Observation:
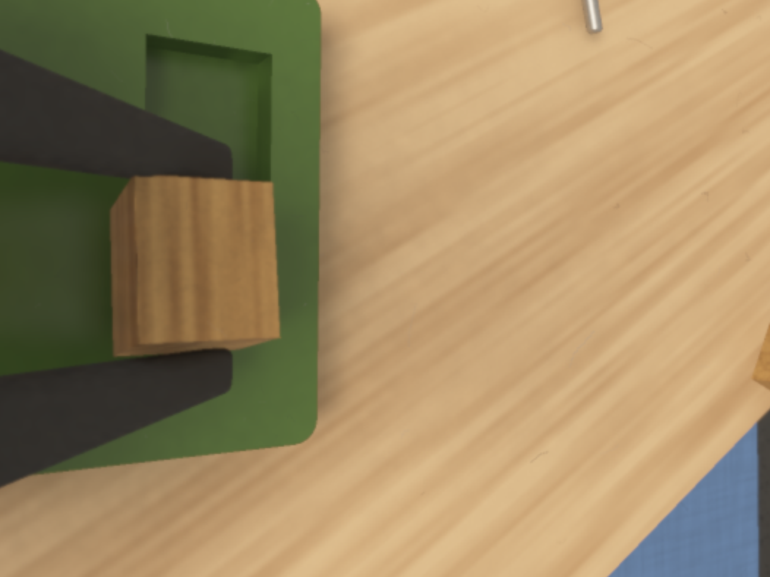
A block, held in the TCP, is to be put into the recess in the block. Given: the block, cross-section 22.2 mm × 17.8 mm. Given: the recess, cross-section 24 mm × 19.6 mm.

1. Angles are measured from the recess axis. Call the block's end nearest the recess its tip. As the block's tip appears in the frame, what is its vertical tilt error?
Tip tilted down
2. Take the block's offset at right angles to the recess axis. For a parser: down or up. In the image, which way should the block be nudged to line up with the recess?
up
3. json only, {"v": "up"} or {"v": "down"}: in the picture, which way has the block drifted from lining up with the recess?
{"v": "down"}
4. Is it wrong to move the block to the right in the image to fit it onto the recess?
No
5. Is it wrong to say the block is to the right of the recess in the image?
Yes
